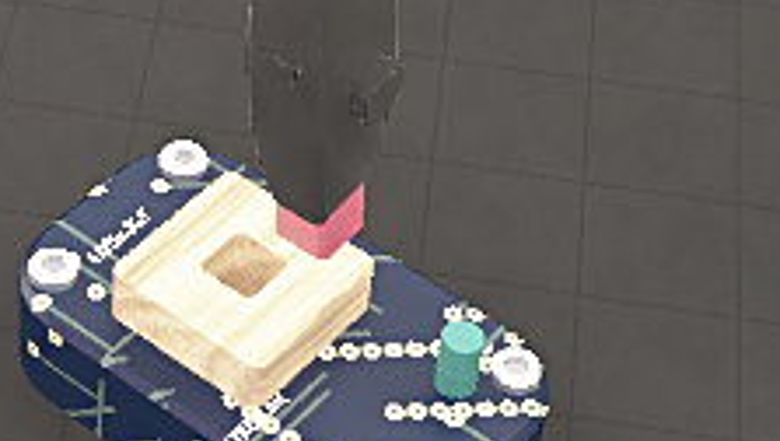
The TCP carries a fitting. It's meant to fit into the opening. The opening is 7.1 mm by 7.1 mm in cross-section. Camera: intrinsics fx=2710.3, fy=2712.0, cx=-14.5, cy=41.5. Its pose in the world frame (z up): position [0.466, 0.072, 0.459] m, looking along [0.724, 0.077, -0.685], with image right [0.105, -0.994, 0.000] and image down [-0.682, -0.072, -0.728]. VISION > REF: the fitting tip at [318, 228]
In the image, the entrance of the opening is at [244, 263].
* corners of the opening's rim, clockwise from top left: [196, 265], [238, 228], [291, 262], [249, 299]
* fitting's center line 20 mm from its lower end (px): [321, 93]
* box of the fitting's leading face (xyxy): [269, 191, 366, 266]
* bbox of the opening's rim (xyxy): [196, 228, 291, 299]
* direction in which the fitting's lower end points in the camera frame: [0.07, 0.69, 0.72]
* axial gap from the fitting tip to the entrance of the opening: 12.2 mm
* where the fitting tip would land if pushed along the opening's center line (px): [308, 309]
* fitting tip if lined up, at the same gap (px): [252, 183]
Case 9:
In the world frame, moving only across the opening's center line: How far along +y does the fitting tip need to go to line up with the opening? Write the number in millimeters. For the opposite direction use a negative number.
+6.8
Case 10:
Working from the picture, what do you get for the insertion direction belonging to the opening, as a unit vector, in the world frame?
[0.00, 0.00, -1.00]
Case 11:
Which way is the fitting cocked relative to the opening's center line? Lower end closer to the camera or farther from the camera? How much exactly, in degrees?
4° farther
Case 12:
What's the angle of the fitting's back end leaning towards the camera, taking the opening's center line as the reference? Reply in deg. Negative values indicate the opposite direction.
+4
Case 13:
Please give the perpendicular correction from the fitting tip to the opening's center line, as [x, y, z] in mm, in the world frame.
[5.6, 6.8, 0.0]
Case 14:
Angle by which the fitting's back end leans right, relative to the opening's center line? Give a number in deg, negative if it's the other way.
-4
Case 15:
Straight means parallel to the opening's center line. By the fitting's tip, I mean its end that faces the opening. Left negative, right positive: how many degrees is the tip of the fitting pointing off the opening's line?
4°
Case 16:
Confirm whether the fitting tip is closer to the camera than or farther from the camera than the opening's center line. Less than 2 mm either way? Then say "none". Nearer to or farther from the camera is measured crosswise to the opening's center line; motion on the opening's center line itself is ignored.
closer
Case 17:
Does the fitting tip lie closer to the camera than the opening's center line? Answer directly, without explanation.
yes
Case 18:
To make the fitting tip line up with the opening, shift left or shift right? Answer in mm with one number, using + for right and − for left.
-7.1
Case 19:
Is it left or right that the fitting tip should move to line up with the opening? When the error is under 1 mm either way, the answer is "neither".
left
